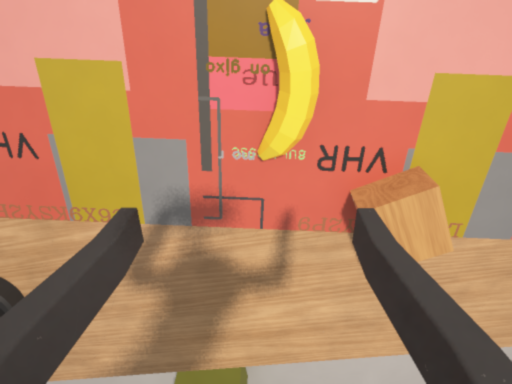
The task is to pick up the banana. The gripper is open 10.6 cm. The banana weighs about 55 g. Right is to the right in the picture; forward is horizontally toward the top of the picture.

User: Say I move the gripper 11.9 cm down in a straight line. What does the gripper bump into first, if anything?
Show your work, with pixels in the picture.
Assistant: Path of the gripper's tip: (246, 225) to (254, 143)
Height above the table: 14.3 cm to 2.4 cm
Nothing is in the way.
Answer: Nothing
